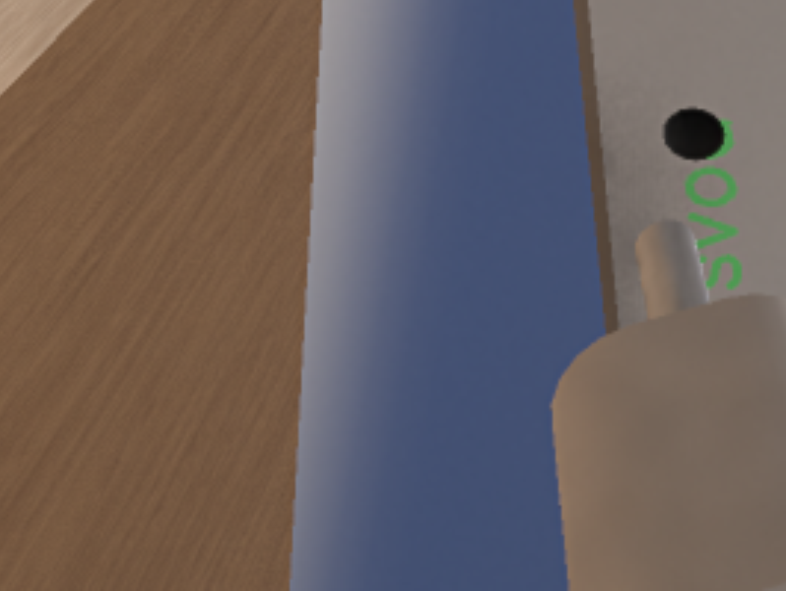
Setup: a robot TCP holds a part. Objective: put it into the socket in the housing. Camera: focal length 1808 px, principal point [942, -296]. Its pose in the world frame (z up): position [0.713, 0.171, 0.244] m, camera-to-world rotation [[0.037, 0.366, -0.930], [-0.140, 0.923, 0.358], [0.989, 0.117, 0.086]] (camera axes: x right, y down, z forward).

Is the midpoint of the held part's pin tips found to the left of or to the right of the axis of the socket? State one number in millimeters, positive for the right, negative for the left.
+1

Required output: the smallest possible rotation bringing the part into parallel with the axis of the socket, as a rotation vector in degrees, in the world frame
[0, 15, 4]

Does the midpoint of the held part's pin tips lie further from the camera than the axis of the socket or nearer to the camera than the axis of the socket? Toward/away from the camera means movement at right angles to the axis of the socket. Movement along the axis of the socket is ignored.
Further

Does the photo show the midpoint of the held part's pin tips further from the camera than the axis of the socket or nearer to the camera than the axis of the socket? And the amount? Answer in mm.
Further, 3 mm

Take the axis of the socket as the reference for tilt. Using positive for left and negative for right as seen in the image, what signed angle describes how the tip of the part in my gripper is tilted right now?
15°

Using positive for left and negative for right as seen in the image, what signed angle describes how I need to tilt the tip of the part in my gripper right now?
-15°

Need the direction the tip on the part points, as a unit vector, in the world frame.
[-0.97, 0.06, -0.22]

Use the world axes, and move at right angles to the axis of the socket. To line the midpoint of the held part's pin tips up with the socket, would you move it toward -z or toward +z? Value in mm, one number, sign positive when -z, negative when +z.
0

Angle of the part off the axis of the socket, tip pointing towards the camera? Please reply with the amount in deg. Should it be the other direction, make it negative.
-5

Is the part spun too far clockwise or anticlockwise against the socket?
anticlockwise

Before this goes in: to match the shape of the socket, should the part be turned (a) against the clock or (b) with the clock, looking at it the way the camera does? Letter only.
b
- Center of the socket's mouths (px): [701, 235]
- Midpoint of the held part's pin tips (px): [687, 344]
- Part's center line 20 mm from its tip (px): [729, 540]
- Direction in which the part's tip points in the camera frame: [-0.27, -0.32, 0.91]
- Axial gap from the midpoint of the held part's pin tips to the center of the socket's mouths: 9 mm
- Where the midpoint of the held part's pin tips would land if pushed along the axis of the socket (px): [702, 263]
